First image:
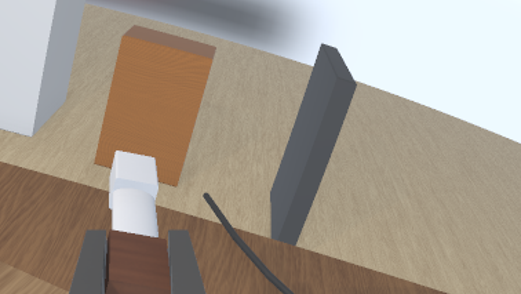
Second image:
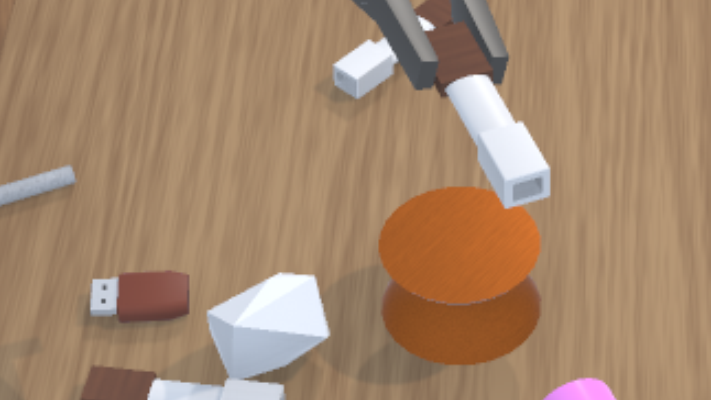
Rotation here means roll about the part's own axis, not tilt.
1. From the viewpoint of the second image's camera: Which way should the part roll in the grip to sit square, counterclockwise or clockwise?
clockwise

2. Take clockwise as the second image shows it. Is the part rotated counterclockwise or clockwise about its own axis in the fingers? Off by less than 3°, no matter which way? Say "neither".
counterclockwise
